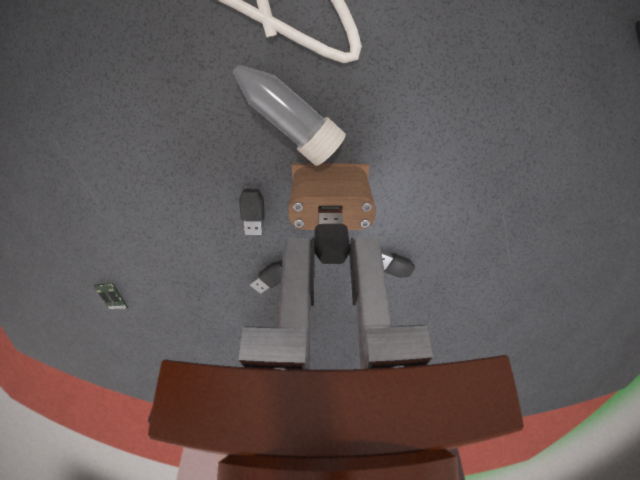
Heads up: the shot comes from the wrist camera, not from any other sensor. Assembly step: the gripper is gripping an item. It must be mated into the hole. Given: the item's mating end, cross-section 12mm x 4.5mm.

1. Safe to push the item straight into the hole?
Yes. It's lined up and straight, so slide it straight in.
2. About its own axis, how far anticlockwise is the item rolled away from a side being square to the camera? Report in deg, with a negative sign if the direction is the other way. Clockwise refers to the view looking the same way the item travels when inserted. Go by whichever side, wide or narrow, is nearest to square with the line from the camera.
-4
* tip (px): x=330, y=216
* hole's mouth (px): x=330, y=209
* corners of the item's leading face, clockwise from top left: x=318, y=212, x=342, y=212, x=341, y=219, x=318, y=219
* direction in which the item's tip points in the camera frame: [-0.01, -0.63, 0.77]
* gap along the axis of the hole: 6 mm
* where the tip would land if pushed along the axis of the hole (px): x=330, y=209
